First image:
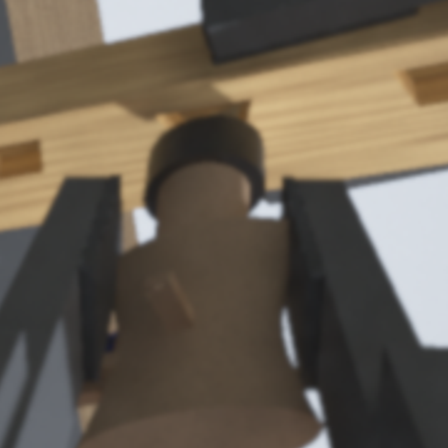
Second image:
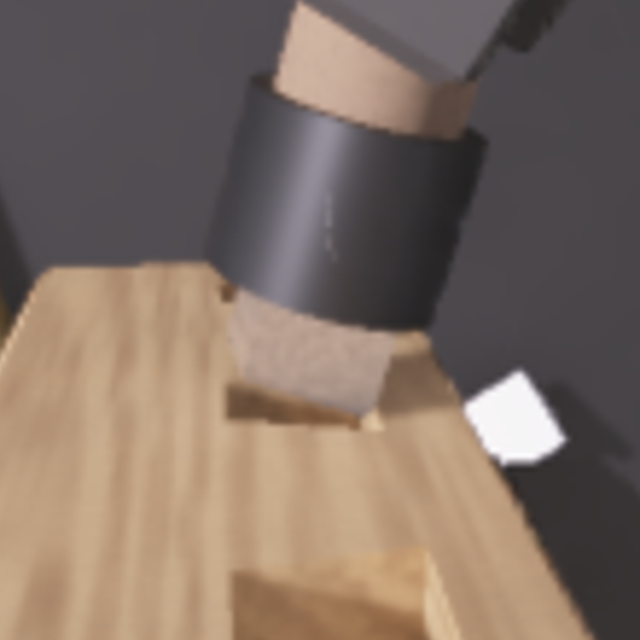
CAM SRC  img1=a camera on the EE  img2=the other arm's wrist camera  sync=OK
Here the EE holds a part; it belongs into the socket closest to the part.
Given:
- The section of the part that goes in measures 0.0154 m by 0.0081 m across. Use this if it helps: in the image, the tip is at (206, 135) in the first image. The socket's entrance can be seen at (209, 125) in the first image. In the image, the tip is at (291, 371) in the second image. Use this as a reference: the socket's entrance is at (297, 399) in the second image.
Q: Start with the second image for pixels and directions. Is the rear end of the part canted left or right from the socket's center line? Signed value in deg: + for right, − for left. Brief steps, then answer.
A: Tip at (291, 371)
10 mm back along its center line: (332, 228)
If it were straight, that would be at (290, 222)
The difference has a component of 42.3 px right
At about 15.51 px/mm, that's 42.3 / 15.51 = 2.7 mm
Its rear end leans asin(2.7 / 10) = 16° that way, so its tip points left
Final answer: 16
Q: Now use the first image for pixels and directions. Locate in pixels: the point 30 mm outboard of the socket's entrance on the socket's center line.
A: (208, 266)
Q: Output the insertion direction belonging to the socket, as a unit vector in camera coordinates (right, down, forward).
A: [0.09, -0.80, 0.59]
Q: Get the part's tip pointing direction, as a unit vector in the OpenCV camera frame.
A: [0.13, -0.60, 0.79]
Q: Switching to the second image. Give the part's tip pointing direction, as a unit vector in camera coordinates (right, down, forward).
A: [-0.22, 0.92, 0.34]
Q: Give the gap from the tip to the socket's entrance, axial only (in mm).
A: 1.8 mm
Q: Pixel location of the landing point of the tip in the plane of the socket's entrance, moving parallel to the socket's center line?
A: (291, 396)
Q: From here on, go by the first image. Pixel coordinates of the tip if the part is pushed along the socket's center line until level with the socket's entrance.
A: (206, 127)
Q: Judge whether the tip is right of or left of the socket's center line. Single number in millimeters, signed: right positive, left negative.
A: -0.6
